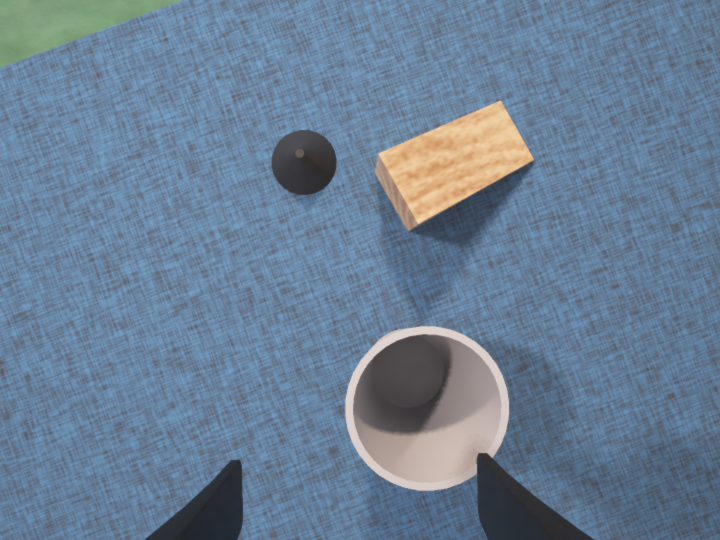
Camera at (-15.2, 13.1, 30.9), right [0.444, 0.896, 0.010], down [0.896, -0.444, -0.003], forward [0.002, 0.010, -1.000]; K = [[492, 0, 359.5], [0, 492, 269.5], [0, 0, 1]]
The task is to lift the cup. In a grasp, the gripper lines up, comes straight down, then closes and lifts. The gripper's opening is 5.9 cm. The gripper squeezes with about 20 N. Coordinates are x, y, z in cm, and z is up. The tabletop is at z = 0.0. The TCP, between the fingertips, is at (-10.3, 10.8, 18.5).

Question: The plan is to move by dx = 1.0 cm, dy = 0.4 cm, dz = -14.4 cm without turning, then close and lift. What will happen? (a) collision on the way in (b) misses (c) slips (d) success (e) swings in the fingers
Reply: d

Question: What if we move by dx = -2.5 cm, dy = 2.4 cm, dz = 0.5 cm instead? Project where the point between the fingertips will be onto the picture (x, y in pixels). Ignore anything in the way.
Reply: (403, 360)

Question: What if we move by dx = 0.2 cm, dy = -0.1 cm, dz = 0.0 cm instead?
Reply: (358, 496)

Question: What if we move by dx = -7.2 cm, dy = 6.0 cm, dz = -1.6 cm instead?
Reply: (434, 142)

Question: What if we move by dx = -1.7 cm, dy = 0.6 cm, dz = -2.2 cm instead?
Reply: (351, 396)
